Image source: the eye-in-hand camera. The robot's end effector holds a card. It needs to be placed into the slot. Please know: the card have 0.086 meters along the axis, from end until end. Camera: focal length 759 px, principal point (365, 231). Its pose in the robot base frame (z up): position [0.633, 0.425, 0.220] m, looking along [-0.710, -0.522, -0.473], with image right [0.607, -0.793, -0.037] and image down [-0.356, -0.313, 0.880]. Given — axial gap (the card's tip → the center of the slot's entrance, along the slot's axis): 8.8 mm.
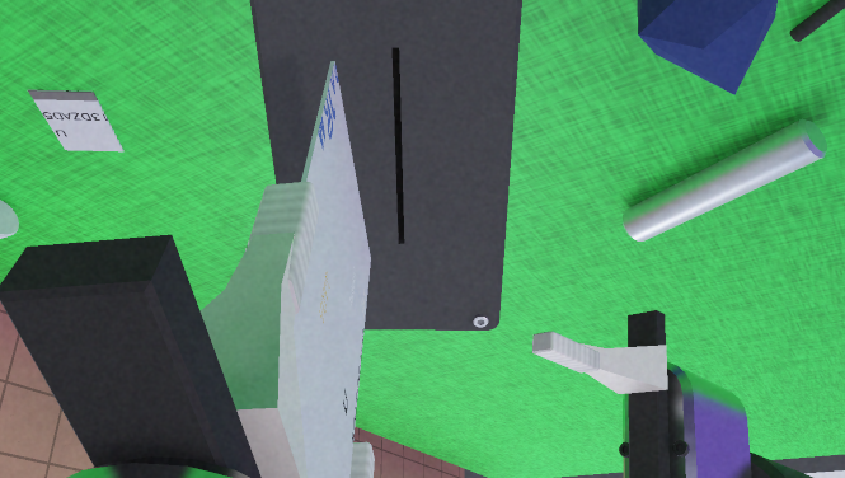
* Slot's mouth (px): (398, 154)
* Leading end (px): (352, 168)
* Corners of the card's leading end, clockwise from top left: (332, 66), (336, 66), (370, 253), (366, 253)
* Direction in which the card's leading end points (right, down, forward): [0.06, -0.59, 0.80]
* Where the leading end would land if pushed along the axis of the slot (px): (355, 149)
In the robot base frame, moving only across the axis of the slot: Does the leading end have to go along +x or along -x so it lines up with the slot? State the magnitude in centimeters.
+x, 0.6 cm
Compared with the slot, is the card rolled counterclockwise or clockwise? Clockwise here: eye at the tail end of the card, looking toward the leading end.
Counterclockwise
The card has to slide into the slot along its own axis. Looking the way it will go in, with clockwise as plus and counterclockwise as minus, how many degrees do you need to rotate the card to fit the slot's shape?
+5°
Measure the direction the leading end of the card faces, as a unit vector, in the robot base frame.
[-0.32, -0.28, -0.90]
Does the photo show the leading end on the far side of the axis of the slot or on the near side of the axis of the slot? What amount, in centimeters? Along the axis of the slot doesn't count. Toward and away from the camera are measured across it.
0.0 cm
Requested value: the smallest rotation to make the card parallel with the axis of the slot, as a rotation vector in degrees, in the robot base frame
[0, 0, 0]
